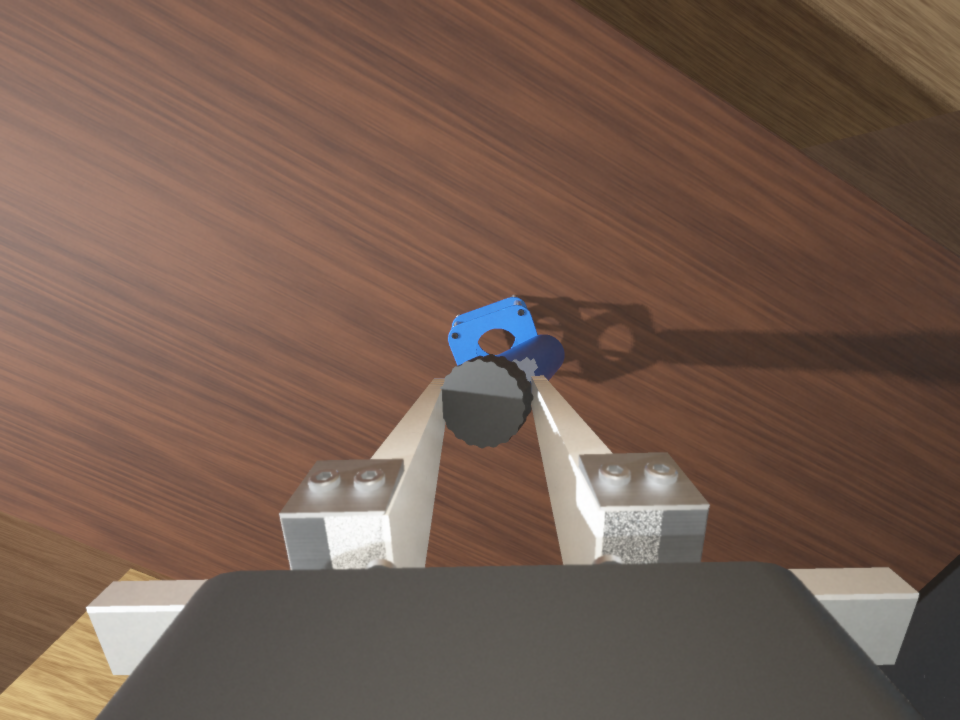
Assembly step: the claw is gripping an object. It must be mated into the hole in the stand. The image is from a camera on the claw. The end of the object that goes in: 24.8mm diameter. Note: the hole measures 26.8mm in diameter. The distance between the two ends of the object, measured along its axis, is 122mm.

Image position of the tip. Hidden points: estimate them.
(544, 354)
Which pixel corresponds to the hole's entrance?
(497, 349)
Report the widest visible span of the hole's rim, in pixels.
43 px
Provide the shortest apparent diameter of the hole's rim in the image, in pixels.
41 px
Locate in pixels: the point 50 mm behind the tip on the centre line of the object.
(526, 368)
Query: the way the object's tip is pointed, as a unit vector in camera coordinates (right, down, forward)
[0.32, -0.15, 0.93]
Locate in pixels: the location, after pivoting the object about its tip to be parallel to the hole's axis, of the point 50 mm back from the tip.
(557, 383)
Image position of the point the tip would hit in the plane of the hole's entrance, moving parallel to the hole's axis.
(543, 351)
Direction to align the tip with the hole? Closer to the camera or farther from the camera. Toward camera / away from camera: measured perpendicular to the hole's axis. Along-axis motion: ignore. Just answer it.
closer
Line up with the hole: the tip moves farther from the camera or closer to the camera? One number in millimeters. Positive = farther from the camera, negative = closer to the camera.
-9.7
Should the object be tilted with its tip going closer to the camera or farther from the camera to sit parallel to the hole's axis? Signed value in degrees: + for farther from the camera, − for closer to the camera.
-13
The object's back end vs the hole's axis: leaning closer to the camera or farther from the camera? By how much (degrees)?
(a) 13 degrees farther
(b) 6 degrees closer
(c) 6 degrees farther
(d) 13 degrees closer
d
